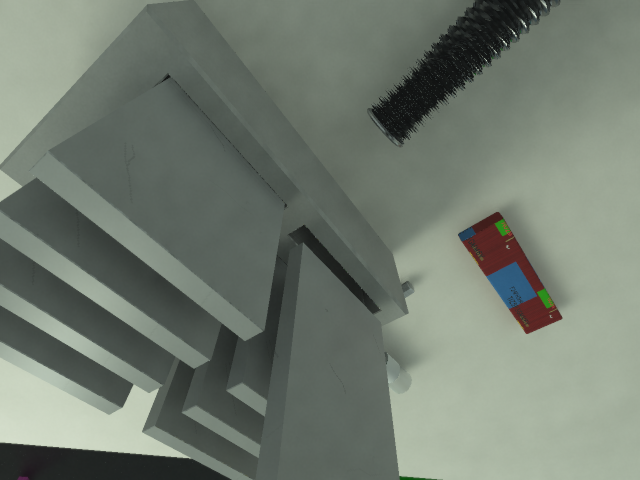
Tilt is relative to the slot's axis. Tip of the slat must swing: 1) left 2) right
1
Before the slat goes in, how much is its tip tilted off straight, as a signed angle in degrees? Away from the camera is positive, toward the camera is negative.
-4°
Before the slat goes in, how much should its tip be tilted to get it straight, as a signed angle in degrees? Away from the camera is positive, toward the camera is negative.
+4°
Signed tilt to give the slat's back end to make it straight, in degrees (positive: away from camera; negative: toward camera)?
-4°
